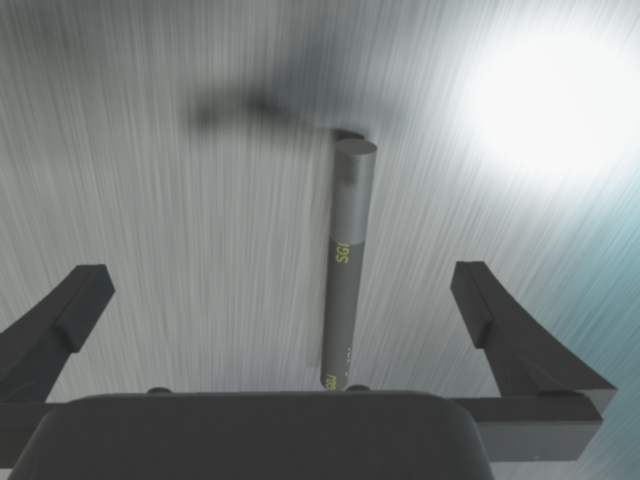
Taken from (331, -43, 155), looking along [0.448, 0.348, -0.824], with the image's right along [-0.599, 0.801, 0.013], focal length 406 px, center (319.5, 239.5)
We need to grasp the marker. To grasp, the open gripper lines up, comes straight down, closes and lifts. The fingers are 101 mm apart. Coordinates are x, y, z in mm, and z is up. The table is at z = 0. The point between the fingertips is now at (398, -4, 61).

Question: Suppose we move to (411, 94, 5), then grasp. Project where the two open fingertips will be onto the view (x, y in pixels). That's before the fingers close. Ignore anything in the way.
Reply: (337, 309) and (535, 307)

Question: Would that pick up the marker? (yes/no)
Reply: no

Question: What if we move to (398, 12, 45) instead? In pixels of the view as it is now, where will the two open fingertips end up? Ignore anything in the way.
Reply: (177, 268) and (471, 265)

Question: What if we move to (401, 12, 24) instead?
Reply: (189, 239) and (449, 237)
